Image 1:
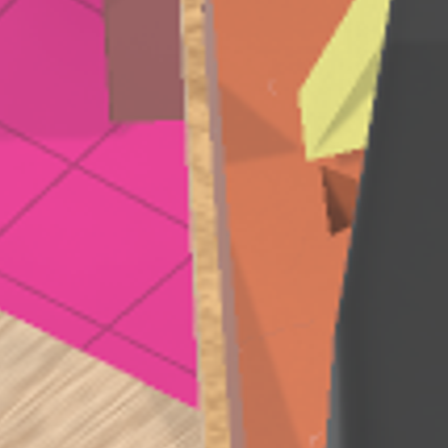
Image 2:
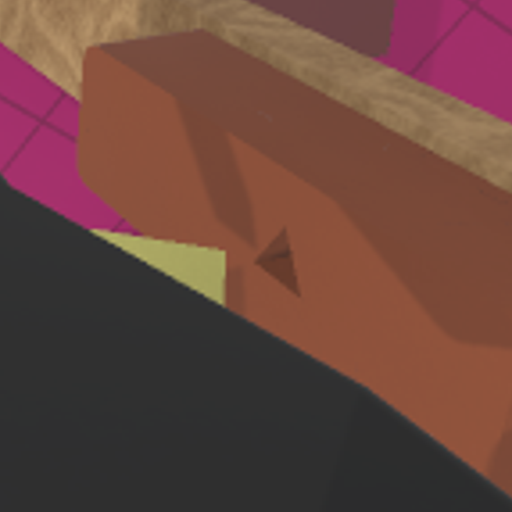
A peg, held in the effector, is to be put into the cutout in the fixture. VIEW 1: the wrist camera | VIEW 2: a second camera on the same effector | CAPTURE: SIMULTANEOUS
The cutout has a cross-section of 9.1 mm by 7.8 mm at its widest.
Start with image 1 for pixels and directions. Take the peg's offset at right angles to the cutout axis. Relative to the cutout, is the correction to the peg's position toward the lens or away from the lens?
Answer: Toward the lens
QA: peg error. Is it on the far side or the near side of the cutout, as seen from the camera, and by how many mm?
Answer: Far side, 0.9 mm
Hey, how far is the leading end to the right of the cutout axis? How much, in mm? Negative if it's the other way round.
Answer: -3.0
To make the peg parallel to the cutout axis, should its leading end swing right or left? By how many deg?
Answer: right, 20°
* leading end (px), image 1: (326, 132)
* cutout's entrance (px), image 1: (351, 199)
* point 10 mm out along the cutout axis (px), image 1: (358, 127)
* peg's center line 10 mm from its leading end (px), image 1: (369, 63)
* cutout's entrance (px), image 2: (279, 262)
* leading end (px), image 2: (208, 284)
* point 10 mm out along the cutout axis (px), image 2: (200, 274)
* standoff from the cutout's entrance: 7.8 mm
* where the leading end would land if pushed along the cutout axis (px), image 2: (269, 275)
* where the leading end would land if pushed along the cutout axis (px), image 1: (321, 188)
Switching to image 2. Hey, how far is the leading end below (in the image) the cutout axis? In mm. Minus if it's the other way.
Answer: 1.4
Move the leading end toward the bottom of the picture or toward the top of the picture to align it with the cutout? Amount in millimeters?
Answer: up, 1.4 mm
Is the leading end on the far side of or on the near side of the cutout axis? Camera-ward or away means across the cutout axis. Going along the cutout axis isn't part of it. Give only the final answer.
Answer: far side
